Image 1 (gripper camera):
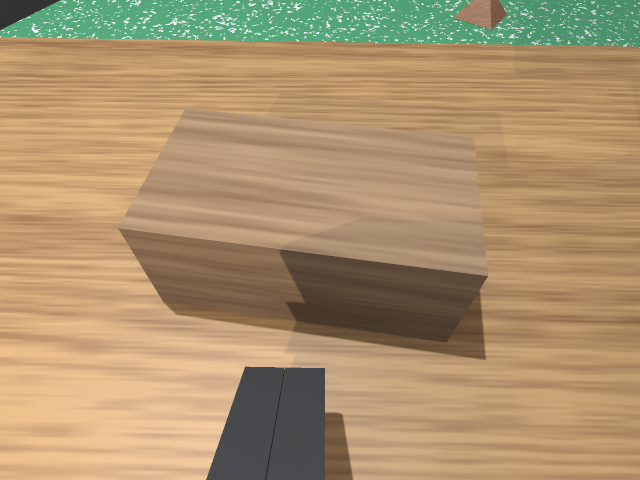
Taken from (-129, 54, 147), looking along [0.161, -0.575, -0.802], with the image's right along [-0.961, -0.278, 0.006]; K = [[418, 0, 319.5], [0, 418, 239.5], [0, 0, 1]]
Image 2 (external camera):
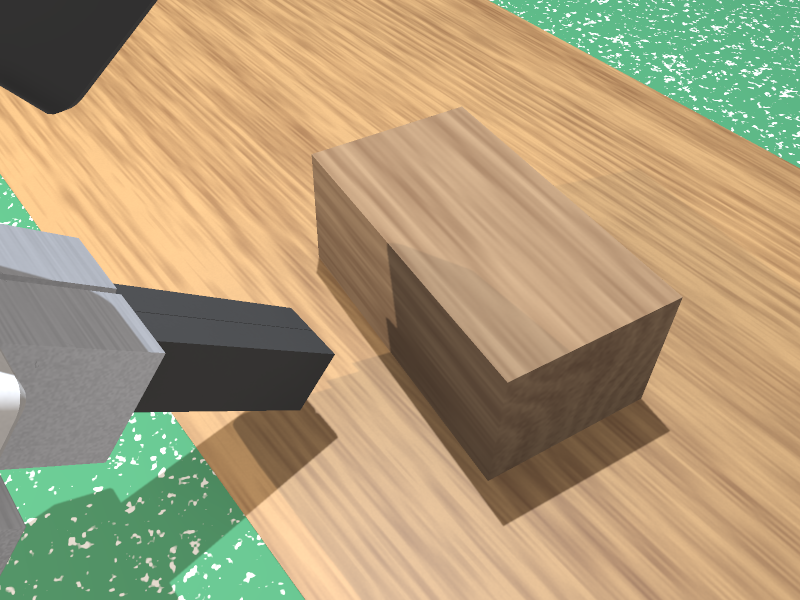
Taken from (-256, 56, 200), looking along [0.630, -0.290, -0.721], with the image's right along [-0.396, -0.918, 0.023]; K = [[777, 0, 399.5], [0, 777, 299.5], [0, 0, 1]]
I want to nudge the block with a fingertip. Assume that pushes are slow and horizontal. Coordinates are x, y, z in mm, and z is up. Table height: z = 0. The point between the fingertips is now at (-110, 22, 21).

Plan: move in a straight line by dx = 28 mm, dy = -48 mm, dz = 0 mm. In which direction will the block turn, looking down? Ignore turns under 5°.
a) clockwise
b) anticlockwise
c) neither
a

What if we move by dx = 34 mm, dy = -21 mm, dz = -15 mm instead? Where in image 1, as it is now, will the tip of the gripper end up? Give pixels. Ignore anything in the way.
(217, 325)

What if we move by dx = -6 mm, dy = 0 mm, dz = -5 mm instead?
(305, 407)
